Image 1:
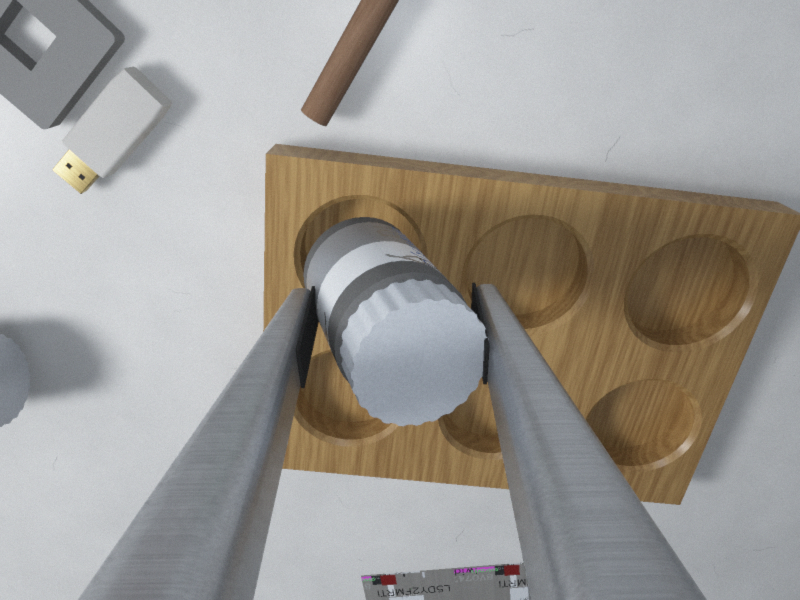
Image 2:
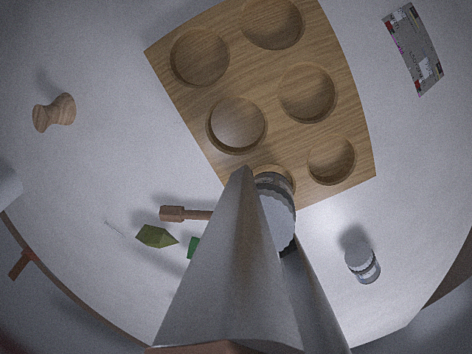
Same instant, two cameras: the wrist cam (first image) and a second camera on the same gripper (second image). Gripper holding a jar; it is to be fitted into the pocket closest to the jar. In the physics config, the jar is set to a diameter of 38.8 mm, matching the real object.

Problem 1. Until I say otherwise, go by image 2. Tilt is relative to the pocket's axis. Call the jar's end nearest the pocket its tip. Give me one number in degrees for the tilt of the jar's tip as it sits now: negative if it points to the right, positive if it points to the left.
-6°
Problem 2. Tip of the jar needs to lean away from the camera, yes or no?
No
